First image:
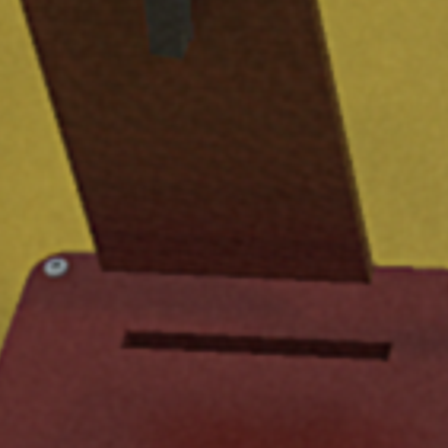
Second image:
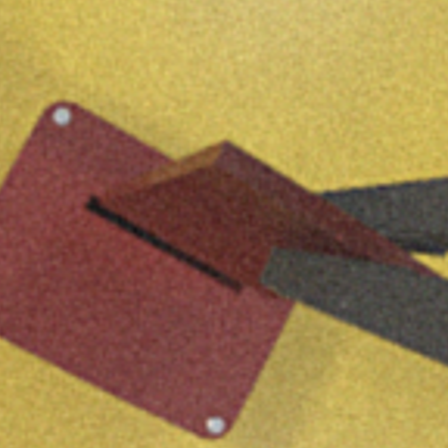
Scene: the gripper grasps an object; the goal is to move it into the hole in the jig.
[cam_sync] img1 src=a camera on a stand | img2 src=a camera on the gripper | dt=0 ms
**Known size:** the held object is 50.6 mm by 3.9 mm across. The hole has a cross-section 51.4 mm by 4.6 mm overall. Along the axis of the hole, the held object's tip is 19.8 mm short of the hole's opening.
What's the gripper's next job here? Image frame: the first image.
It's lined up and straight, so slide it straight in.
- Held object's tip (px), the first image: (238, 271)
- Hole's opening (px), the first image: (256, 344)
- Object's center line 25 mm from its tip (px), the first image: (213, 173)
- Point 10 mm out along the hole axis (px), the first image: (246, 308)
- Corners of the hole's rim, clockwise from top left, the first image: (126, 329), (392, 342), (387, 360), (120, 347)
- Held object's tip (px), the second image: (188, 245)
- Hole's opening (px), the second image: (167, 245)
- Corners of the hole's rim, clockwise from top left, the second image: (91, 193), (247, 280), (239, 294), (83, 208)
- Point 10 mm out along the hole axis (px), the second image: (177, 245)
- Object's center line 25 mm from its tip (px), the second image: (221, 244)
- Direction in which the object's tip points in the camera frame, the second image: [-0.18, 0.03, 0.98]
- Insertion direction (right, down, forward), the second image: [-0.17, 0.03, 0.98]
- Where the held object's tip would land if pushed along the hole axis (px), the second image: (168, 244)
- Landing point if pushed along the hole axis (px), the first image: (257, 344)
